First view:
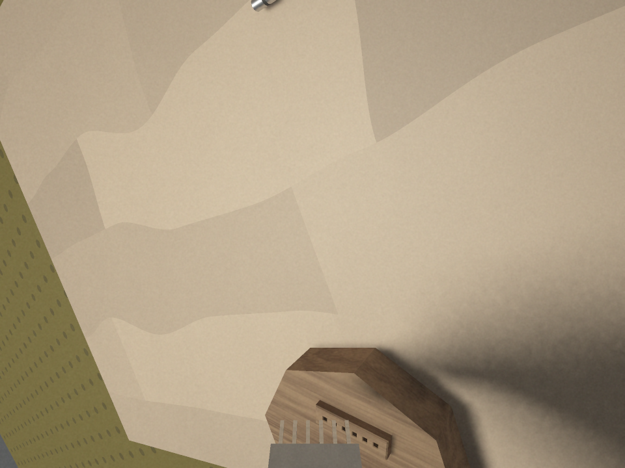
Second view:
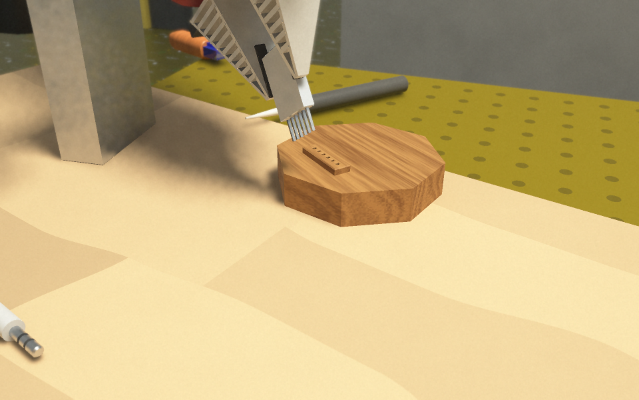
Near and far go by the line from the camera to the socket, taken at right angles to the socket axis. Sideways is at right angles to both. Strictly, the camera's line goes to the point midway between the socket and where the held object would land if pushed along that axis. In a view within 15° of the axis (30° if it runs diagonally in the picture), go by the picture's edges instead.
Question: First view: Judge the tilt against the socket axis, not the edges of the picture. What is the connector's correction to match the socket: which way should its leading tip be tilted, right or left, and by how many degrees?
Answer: Right, 30 degrees

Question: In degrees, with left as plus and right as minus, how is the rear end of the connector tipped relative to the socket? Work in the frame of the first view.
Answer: -30°

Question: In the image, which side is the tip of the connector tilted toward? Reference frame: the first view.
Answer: Left

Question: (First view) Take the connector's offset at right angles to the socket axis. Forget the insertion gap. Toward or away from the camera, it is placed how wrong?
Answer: Too much toward the camera

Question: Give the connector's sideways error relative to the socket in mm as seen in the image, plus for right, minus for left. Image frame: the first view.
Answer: -9.2 mm

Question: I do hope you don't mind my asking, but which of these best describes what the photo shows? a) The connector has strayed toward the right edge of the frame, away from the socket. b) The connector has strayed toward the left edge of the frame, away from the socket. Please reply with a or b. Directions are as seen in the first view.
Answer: b

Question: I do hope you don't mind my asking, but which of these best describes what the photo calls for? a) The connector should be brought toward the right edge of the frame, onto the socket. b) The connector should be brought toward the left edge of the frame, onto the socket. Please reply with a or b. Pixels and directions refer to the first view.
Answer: a
